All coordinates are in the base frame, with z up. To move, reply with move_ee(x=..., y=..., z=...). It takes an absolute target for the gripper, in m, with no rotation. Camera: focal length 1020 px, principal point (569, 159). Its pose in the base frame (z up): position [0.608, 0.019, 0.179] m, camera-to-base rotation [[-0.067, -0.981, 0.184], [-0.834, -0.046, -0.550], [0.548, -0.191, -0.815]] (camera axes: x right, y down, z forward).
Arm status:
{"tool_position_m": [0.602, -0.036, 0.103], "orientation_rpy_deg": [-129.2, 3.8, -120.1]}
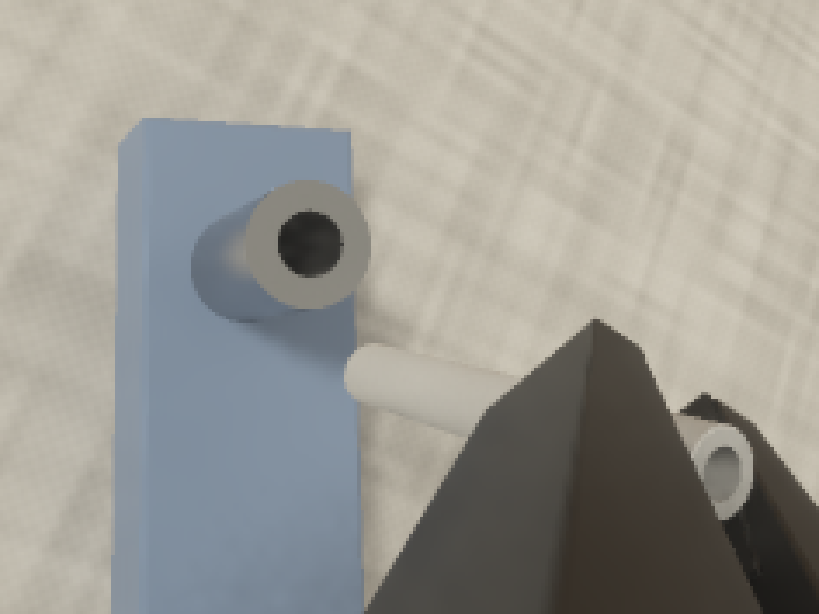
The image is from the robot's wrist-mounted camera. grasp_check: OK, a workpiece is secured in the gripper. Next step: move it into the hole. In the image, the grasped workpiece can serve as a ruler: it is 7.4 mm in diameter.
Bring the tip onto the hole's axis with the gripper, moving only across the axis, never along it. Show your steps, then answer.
Now at [0.602, -0.036, 0.103]
Move by [0.017, 0.005, 0.000]
x: 0.602 + 0.017 = 0.619
y: -0.036 + 0.005 = -0.031
z: 0.103 + 0.000 = 0.103
Answer: move_ee(x=0.619, y=-0.031, z=0.103)
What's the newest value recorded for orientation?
[-129.2, 3.8, -120.1]
